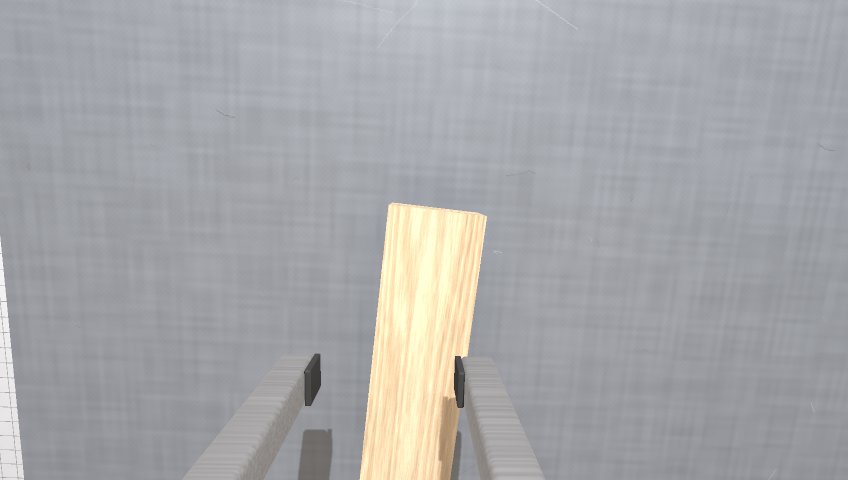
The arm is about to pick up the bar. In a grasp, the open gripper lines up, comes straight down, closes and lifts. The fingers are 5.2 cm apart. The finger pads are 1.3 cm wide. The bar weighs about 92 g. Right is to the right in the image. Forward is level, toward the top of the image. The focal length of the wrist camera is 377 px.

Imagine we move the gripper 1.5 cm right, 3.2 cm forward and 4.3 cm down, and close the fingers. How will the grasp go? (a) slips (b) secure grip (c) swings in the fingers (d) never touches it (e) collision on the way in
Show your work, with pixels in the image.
Open fingertips: (371, 267) and (476, 269)
Their height above the table: 0.8 cm
Way in: clear.
The fingers overlap it by 2.0 cm from their tips.
Width at the pads: 4.3 cm
Once gripped, the pads press on it head-on.
Weight: about 92 g
Center of mass: (420, 342), 3.6 cm horizontally from the middle of where it's gripped
The pads can hold that.
Answer: b
